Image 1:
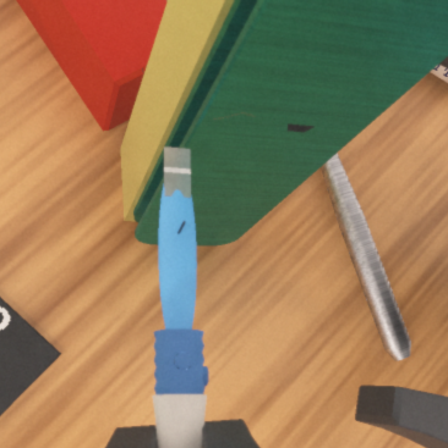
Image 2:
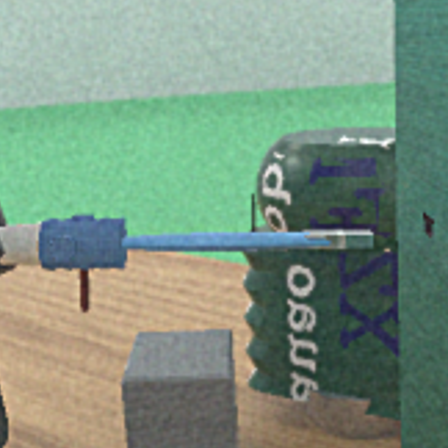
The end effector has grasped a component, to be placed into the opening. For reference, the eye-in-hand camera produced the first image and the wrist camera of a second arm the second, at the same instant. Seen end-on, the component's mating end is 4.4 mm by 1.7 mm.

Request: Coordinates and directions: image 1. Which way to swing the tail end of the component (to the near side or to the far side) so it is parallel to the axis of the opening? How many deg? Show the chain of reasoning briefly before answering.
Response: Tip at (176, 150)
30 mm back along its center line: (178, 329)
If it were straight, that would be at (186, 330)
The difference has a component of 1.6 px to the near side
At about 1.17 px/mm, that's 1.6 / 1.17 = 1.4 mm
Its tail end leans asin(1.4 / 30) = 3° that way, so its tip points to the far side
=> far side, 3 degrees

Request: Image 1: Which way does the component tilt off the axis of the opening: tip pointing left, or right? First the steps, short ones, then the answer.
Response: Tip at (176, 150)
30 mm back along its center line: (178, 329)
If it were straight, that would be at (186, 330)
The difference has a component of 6.8 px left
At about 6.24 px/mm, that's 6.8 / 6.24 = 1.1 mm
Its tail end leans asin(1.1 / 30) = 2° that way, so its tip points right
=> right

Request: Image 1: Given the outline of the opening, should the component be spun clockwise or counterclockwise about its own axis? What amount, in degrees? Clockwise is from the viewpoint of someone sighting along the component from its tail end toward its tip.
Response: clockwise, 4 degrees

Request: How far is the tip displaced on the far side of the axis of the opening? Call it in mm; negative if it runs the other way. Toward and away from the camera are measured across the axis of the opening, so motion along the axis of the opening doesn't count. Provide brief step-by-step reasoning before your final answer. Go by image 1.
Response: Image 1: tip at (176, 150), opening at (298, 128)
Image 2: tip at (371, 239), opening at (428, 225)
Let g be the gap along the axis, d the offset away from image 1's camera, and s the offset to the right in image 1
s ≈ -20.2 mm
In image 1 it looks 0.2 mm out along the axis: 0.89 g + 0.44 d + 0.05 s = 0.2
In image 2 it looks 1.3 mm across the axis (down is positive): 0.98 d - 0.19 s = 1.3
Solving: g = 2.6 mm, d = -2.6 mm
=> -2.6
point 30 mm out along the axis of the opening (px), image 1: (312, 307)
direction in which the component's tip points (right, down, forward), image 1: [-0.02, -0.99, 0.12]
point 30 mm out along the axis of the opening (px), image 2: (139, 241)
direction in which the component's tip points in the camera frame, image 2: [0.99, -0.01, 0.15]
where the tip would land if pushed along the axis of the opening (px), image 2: (392, 238)
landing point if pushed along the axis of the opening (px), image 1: (175, 135)

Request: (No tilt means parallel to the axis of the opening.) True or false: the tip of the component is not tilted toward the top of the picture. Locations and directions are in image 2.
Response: True

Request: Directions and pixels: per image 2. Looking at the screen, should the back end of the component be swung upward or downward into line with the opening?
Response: downward

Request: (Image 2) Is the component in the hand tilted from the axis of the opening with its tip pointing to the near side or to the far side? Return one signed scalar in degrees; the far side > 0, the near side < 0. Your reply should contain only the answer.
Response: -3

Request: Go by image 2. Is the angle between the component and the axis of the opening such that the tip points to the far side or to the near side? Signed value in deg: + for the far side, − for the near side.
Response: -3
